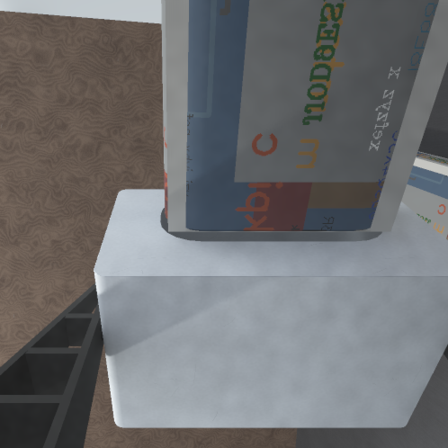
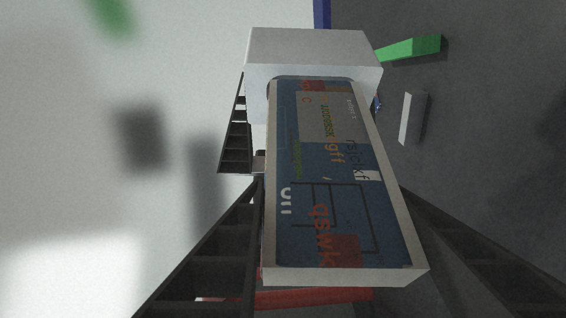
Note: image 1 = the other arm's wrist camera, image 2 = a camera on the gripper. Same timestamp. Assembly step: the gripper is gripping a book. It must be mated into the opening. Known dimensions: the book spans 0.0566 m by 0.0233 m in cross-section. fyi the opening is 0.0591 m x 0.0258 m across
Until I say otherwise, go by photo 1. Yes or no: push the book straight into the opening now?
Yes. It's lined up and straight, so slide it straight in.
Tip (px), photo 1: (268, 212)
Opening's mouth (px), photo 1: (267, 217)
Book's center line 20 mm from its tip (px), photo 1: (278, 139)
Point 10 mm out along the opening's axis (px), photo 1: (272, 183)
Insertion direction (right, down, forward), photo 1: [0.00, 0.85, 0.52]
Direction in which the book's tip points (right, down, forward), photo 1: [0.00, 0.85, 0.52]
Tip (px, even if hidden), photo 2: (311, 95)
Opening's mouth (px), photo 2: (311, 93)
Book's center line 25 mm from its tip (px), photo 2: (315, 119)
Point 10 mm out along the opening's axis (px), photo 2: (312, 102)
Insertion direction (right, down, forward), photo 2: [0.00, -0.76, 0.65]
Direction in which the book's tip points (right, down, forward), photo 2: [0.00, -0.76, 0.65]
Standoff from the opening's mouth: 1.5 mm
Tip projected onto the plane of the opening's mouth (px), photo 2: (311, 93)
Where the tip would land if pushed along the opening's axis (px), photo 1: (267, 217)
